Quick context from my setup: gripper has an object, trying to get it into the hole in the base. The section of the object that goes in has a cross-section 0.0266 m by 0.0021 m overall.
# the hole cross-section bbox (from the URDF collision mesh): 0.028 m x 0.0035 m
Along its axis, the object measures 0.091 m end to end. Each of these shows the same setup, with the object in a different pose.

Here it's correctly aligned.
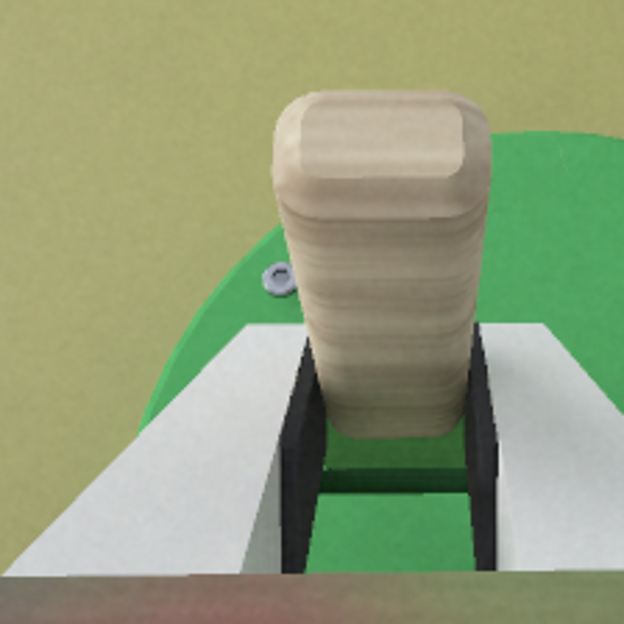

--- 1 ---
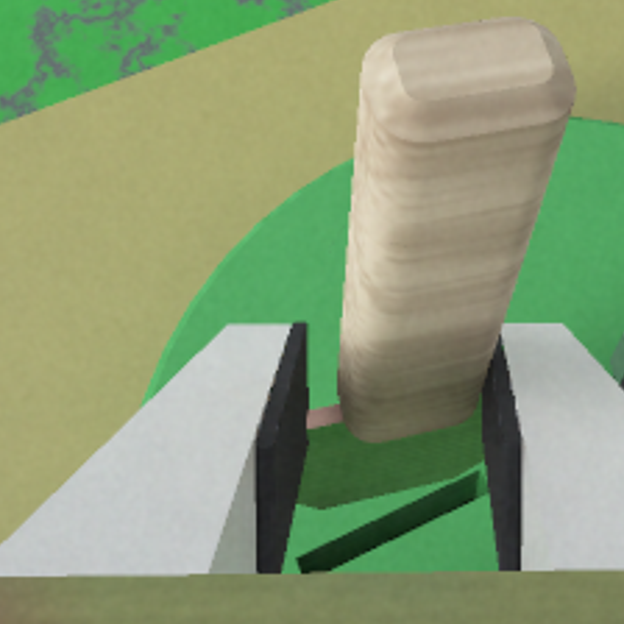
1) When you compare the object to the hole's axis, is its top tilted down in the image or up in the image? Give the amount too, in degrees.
Up, 6.3 degrees
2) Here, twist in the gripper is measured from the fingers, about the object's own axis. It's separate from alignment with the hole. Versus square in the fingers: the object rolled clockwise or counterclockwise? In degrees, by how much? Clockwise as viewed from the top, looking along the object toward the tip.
Counterclockwise, 14.3 degrees
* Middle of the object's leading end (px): (387, 490)
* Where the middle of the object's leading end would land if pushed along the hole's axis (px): (389, 511)

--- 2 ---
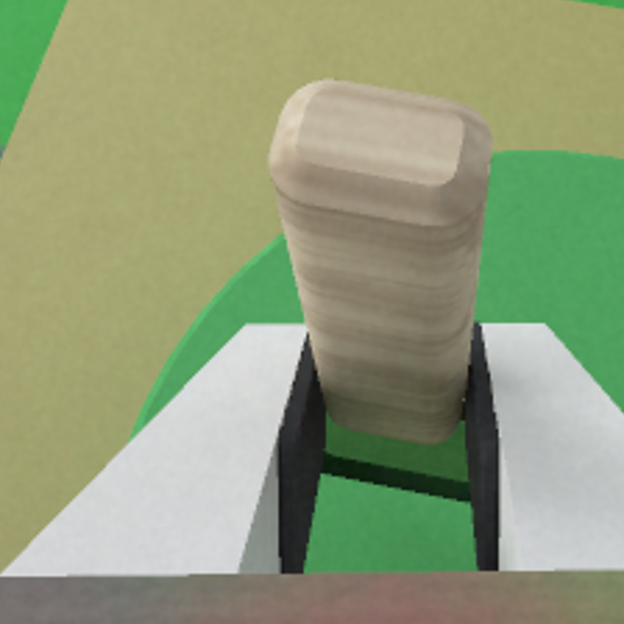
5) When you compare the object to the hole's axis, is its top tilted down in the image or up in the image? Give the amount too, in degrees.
Up, 0.1 degrees
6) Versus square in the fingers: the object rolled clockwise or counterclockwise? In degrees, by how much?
Clockwise, 11.6 degrees
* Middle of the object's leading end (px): (399, 464)
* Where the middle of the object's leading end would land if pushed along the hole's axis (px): (400, 479)

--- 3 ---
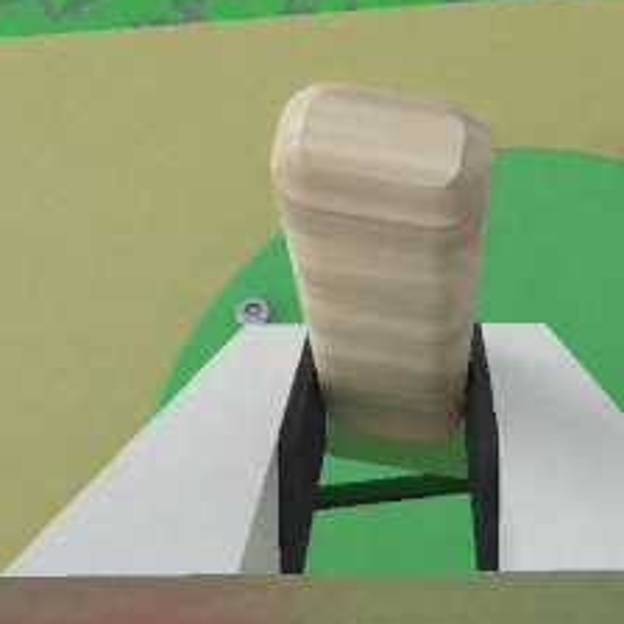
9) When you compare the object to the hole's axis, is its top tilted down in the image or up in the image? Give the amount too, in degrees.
Up, 1.8 degrees
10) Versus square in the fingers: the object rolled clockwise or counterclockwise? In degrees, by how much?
Clockwise, 10.0 degrees
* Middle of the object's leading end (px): (399, 464)
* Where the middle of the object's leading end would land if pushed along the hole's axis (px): (397, 499)

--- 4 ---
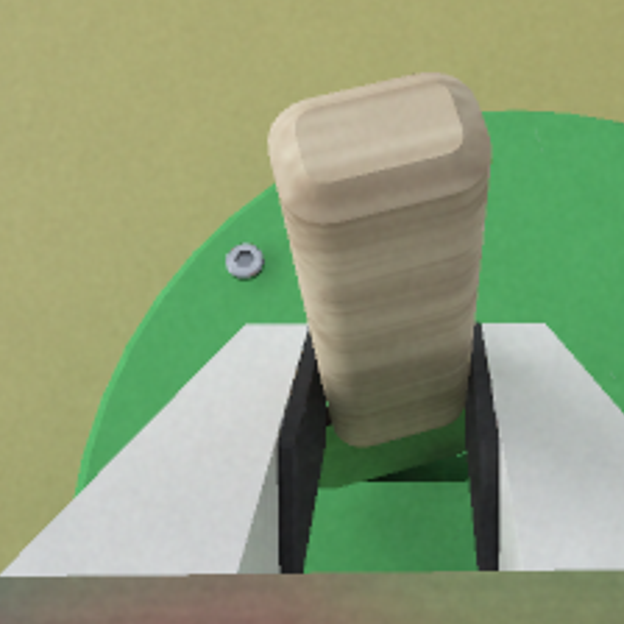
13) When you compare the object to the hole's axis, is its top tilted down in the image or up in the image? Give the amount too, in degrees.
Up, 0.3 degrees
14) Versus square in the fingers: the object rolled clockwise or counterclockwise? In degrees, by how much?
Counterclockwise, 14.9 degrees
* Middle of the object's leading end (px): (400, 466)
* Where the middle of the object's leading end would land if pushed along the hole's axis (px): (400, 471)

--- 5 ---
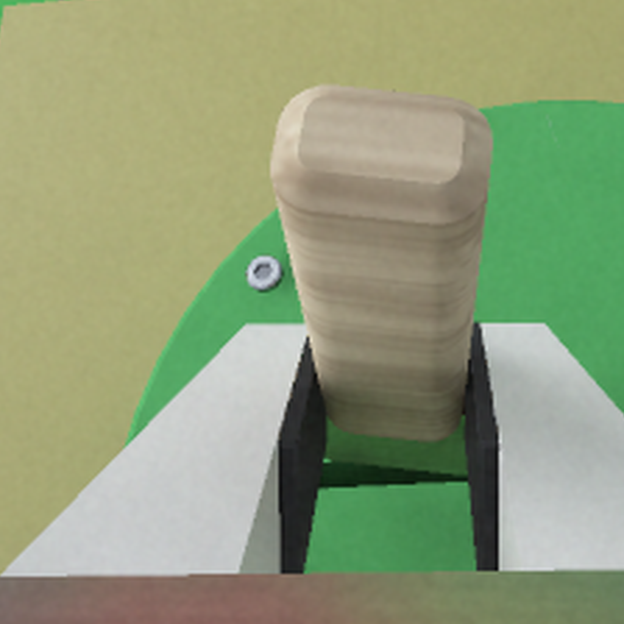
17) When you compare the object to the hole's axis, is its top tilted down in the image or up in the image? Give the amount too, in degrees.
Up, 0.7 degrees
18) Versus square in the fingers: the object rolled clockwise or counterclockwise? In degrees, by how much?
Clockwise, 6.8 degrees
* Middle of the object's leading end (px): (399, 464)
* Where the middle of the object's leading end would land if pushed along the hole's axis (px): (404, 470)

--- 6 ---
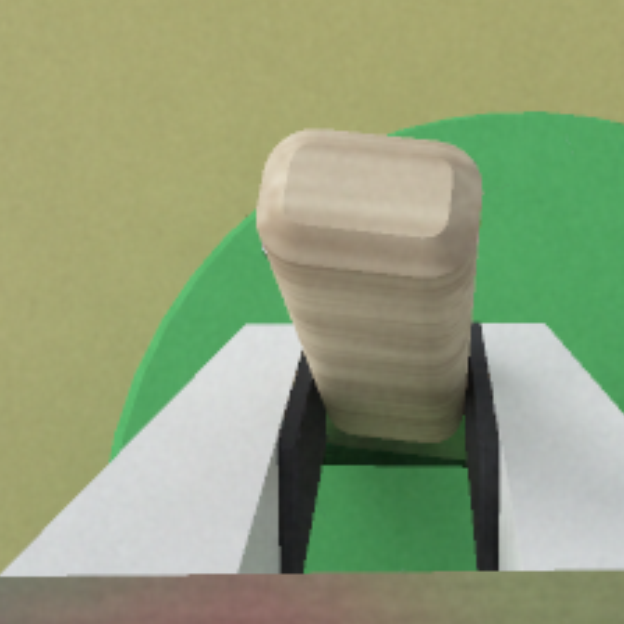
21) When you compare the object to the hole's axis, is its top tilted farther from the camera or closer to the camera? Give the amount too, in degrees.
Closer, 8.1 degrees
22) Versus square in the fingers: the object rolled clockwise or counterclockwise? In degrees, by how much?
Clockwise, 7.1 degrees
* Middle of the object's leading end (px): (404, 449)
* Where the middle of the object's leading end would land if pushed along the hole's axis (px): (403, 451)

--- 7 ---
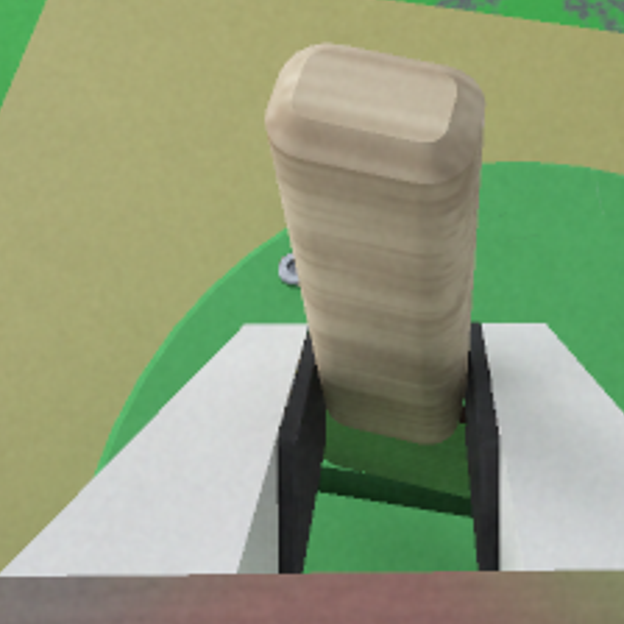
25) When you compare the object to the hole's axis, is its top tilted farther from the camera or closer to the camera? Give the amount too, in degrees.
0.0 degrees
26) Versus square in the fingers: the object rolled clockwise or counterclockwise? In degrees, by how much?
Clockwise, 14.1 degrees
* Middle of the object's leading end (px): (401, 477)
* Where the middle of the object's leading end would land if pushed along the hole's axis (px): (401, 491)
